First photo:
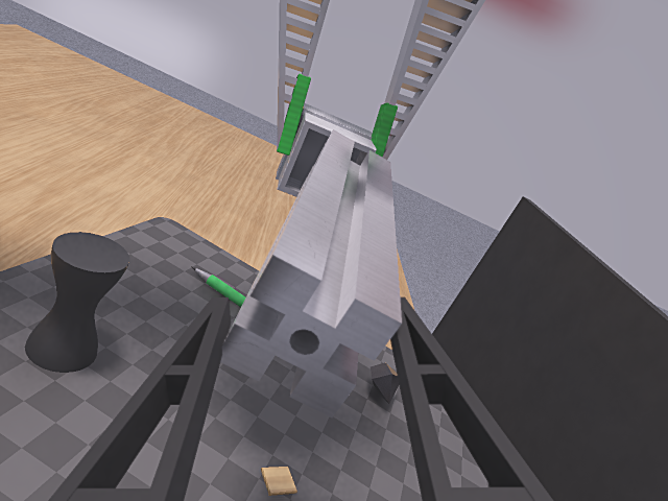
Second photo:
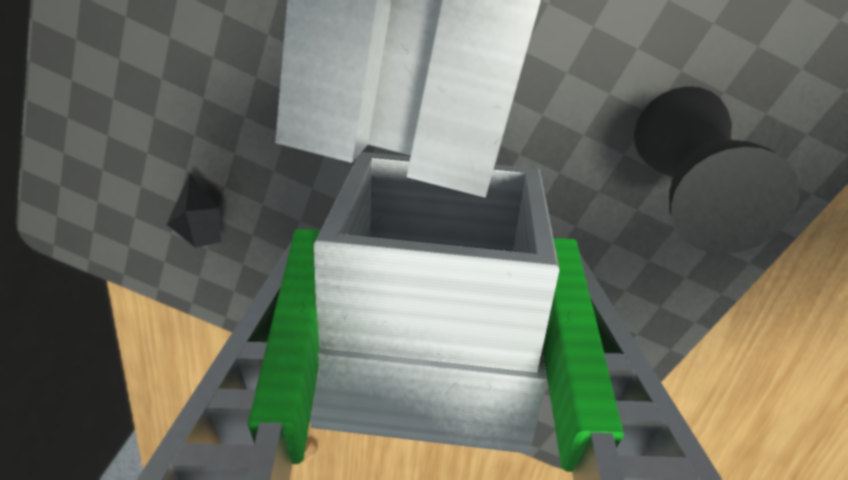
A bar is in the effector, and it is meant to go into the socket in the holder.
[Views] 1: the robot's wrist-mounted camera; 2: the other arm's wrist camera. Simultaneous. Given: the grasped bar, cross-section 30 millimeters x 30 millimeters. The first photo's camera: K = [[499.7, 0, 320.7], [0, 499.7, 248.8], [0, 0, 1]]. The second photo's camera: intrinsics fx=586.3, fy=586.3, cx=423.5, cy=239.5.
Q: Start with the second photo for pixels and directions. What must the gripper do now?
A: Tilt the bar's tail end 8° left, pivoting on its tip. Roll it 5° counterclockwise, as seen from its tail end. Move the bar 8 mm right and 4 mm away from the camera. Then push it straight in.
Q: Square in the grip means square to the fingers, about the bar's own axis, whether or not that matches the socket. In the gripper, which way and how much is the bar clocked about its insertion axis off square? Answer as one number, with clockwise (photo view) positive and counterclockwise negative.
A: 28°
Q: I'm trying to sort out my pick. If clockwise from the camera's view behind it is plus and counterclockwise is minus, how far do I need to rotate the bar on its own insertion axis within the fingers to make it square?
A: -28°
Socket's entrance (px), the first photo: [326, 170]
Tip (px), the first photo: [345, 173]
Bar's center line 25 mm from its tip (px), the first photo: [342, 189]
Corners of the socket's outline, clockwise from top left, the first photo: [308, 128], [368, 153], [342, 209], [285, 186]
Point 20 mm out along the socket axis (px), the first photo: [327, 182]
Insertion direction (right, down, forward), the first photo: [-0.03, -0.42, 0.91]
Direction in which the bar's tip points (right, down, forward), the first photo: [0.11, -0.40, 0.91]
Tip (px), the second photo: [402, 137]
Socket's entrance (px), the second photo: [443, 199]
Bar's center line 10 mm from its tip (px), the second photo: [414, 75]
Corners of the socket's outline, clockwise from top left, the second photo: [371, 158], [525, 172], [537, 254], [338, 233]
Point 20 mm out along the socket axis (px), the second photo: [453, 87]
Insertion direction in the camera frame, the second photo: [-0.06, 0.86, 0.51]
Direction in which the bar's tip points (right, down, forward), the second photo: [-0.20, 0.86, 0.48]
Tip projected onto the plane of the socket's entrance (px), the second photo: [398, 208]
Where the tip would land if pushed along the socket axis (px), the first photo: [343, 166]
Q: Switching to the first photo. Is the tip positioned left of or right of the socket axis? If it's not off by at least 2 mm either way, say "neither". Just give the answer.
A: Right
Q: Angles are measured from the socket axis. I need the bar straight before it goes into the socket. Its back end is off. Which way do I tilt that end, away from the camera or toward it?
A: Away from the camera.
